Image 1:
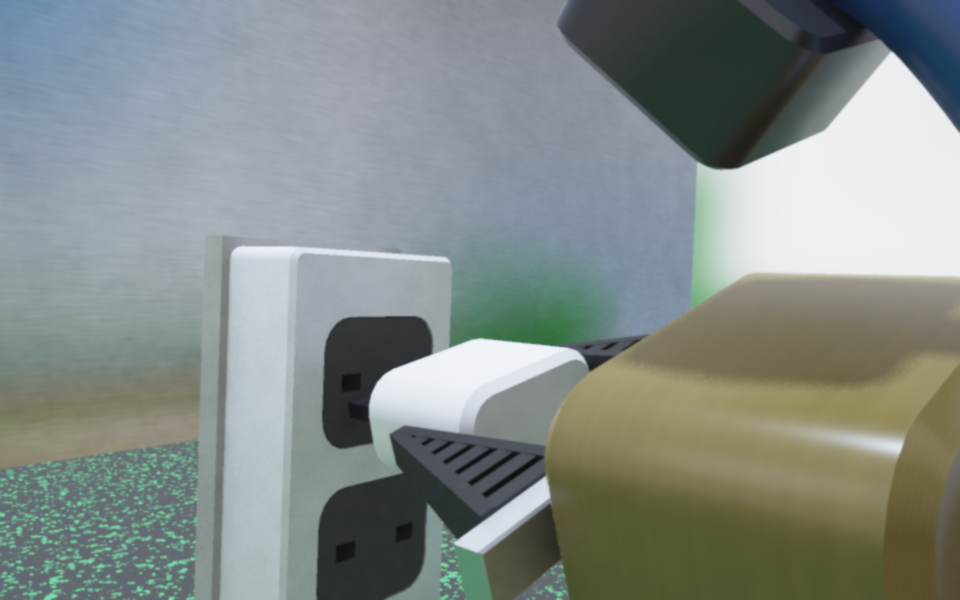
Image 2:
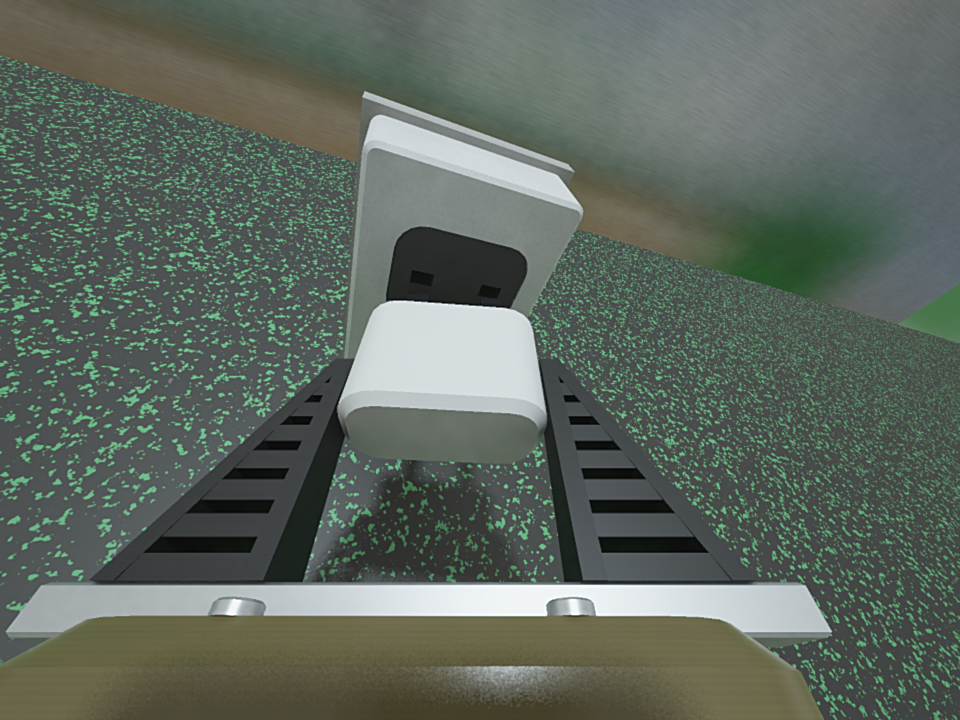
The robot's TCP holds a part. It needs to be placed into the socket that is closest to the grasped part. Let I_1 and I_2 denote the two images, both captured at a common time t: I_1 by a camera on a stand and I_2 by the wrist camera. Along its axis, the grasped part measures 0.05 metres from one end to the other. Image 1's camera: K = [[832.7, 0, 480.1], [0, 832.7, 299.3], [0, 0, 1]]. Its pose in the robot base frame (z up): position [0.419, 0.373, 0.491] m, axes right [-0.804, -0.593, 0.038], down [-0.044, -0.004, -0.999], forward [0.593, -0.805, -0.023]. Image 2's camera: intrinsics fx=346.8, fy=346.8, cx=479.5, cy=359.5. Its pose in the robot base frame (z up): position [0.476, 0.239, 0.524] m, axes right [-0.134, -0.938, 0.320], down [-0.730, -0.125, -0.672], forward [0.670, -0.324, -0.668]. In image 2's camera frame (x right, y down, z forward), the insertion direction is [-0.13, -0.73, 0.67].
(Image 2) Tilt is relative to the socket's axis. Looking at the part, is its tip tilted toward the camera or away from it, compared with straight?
away
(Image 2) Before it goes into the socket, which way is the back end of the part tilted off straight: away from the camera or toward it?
The back end is tilted 3° toward the camera.
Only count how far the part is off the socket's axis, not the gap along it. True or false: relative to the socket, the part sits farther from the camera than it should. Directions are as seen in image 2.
True
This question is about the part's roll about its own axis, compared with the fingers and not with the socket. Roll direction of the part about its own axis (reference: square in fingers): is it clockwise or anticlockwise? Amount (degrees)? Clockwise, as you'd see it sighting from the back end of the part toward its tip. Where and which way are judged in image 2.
5° clockwise
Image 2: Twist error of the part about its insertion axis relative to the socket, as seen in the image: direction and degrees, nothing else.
counterclockwise 14°
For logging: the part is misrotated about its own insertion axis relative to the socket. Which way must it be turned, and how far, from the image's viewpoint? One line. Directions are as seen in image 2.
clockwise 14 degrees
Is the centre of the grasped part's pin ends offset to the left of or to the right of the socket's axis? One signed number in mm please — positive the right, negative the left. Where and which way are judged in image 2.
-1.1
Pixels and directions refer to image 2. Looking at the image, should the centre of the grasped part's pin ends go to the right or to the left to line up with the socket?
right
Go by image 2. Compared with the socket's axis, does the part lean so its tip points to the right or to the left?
right
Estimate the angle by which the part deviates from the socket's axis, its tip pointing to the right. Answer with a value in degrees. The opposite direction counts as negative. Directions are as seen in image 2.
+7
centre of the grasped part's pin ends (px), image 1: (391, 392)
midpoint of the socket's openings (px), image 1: (381, 379)
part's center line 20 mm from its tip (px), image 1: (444, 402)
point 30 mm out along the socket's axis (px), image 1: (474, 392)
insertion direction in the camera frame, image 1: [-0.80, -0.04, 0.59]
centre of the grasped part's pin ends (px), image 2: (455, 300)
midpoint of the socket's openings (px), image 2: (456, 285)
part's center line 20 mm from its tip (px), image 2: (451, 342)
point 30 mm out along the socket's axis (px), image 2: (467, 354)
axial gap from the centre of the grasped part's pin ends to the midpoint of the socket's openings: 3.6 mm
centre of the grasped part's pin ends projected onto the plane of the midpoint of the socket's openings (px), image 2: (454, 293)
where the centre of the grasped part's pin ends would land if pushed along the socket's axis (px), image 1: (381, 390)
